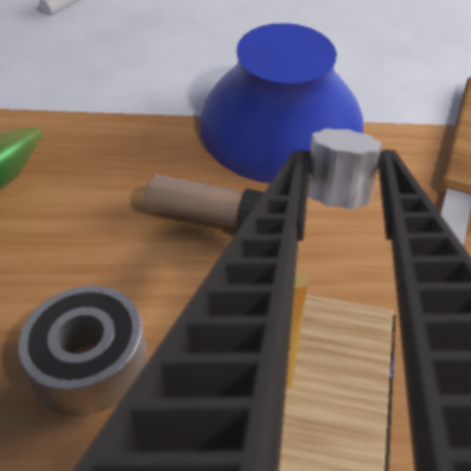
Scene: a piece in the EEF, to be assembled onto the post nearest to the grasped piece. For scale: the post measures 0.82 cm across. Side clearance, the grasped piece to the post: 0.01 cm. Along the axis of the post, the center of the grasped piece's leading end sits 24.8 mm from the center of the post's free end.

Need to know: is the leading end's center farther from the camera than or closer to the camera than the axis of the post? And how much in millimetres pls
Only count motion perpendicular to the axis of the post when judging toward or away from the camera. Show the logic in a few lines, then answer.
Leading end at (338, 195), post at (293, 279)
Gap along the axis ≈ 24.8 mm
Pushed straight on, it lands at (325, 275)
Its miss has a component of 8.5 px farther from the camera
Scale that way ≈ 2.01 px/mm
Offset = 8.5 / 2.01 = 4.2 mm
Final answer: 4.2 mm farther
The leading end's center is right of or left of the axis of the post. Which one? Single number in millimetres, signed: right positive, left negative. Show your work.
Leading end at (338, 195), post at (293, 279)
Gap along the axis ≈ 24.8 mm
Pushed straight on, it lands at (325, 275)
Its miss has a component of 30.9 px right
Scale that way ≈ 3.67 px/mm
Offset = 30.9 / 3.67 = 8.4 mm
Final answer: 8.4
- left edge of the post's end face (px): (278, 276)
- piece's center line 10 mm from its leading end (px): (344, 159)
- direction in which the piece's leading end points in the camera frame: [-0.14, 0.93, 0.33]
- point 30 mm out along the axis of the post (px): (308, 178)
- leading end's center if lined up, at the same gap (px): (305, 197)
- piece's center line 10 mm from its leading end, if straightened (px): (344, 160)
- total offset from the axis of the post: 9.4 mm
